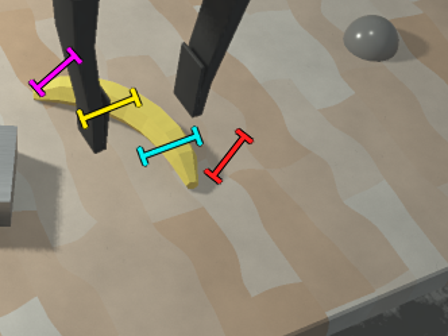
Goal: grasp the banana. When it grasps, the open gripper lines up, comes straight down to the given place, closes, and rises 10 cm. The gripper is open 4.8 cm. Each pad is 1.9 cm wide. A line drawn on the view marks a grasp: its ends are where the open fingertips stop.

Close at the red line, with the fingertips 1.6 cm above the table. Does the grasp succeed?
No.
